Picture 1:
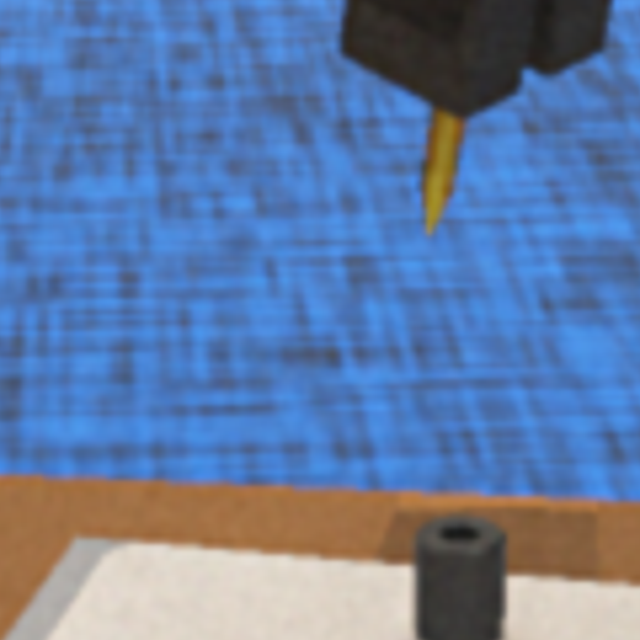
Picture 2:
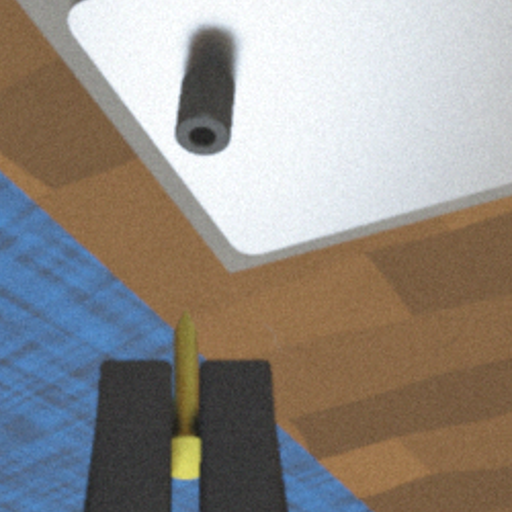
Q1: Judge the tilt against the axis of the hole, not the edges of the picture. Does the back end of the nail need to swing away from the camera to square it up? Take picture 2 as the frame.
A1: Yes
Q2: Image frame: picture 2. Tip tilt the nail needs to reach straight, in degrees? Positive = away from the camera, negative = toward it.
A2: -15°
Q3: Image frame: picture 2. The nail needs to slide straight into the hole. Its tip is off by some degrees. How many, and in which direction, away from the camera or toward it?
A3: 15 degrees, away from the camera.
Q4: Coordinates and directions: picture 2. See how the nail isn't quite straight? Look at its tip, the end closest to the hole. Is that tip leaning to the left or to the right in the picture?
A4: Left
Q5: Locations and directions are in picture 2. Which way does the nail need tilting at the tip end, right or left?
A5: Right
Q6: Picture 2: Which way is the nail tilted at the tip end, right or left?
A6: Left
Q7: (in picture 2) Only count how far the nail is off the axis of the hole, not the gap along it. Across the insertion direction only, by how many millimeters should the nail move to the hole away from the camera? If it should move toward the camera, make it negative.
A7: -4.0 mm
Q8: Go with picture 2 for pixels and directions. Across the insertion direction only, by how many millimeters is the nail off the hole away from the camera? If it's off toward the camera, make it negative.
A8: +4.0 mm
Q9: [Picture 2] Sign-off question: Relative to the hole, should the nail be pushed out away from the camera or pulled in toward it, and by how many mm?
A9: In toward the camera, 4.0 mm
